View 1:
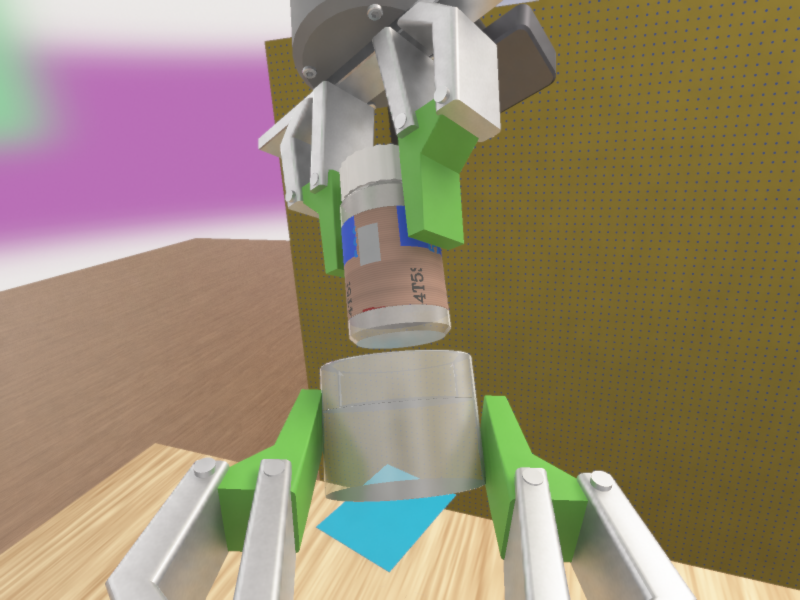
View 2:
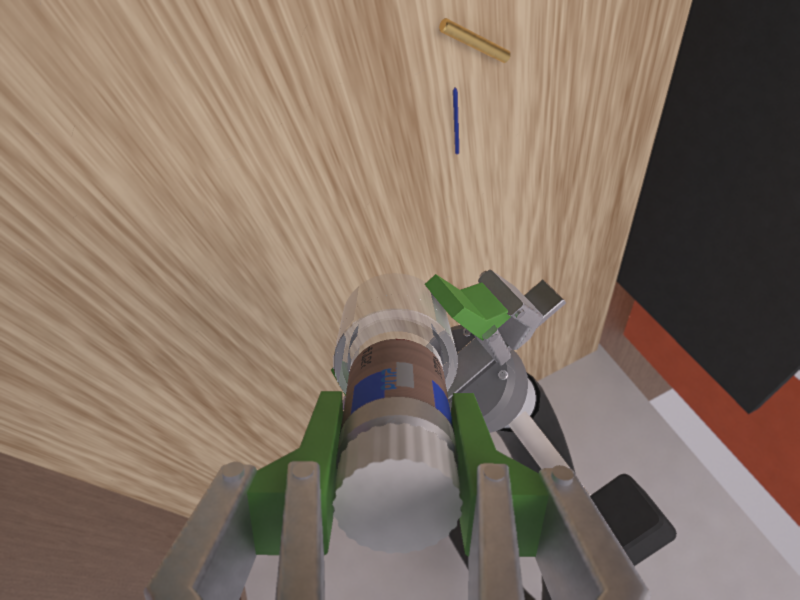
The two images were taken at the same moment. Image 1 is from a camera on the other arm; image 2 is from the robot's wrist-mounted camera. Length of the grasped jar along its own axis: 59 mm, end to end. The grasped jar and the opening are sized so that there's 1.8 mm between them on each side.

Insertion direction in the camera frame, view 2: [-0.02, -0.40, 0.92]

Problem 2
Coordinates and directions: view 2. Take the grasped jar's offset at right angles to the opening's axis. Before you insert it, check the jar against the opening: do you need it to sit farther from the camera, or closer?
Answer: Farther

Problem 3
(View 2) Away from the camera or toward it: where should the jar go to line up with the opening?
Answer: Away from it
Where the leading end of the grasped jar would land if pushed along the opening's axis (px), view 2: [396, 358]

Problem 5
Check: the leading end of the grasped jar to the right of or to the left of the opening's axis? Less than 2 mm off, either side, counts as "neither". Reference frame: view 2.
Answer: neither
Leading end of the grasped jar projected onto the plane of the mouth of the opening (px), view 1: [402, 363]

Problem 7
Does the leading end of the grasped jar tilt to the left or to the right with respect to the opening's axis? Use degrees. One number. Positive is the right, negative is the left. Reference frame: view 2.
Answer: 1
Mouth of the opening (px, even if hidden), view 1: [395, 363]
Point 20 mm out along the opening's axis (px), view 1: [390, 299]
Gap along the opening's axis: 7.2 mm
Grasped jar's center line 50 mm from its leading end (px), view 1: [386, 193]
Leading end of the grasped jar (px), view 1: [401, 340]
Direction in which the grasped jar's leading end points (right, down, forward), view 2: [-0.01, -0.41, 0.91]
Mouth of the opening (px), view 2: [395, 365]
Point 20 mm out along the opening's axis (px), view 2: [396, 398]
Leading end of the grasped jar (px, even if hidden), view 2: [396, 368]
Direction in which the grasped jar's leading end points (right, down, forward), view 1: [0.10, 0.96, -0.26]

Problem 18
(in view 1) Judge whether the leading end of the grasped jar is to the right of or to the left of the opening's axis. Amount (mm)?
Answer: Right, 2.1 mm

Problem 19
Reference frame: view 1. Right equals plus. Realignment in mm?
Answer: -2.1 mm
